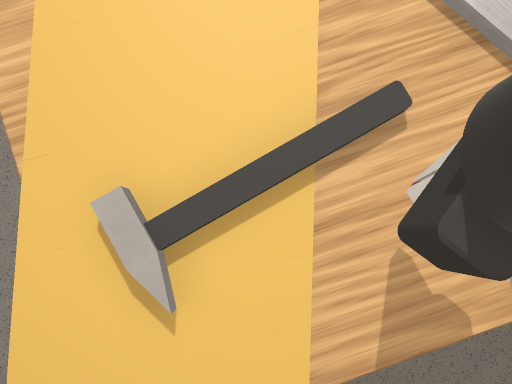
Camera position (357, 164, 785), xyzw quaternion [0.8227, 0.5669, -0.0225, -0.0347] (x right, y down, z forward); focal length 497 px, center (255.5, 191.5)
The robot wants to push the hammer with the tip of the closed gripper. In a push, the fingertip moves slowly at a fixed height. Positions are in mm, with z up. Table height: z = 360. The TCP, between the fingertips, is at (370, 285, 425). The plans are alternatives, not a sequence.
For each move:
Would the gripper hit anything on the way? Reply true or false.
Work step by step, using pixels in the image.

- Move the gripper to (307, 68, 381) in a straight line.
Path of the gripper's tip: (417, 190) to (122, 217)
Height above the table: 65 mm to 21 mm
After 208 mm, a finger hits the hammer at (137, 217).
Answer: true

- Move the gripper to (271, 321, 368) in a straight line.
Path of the gripper's tip: (417, 190) to (390, 73)
Height above the table: 65 mm to 8 mm
After 93 mm, a finger hits the hammer at (400, 100).
Answer: true

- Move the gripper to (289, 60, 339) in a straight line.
Path of the gripper's tip: (417, 190) to (120, 203)
Height above the table: 65 mm to -21 mm
After 130 mm, a finger hits the hammer at (244, 193).
Answer: true
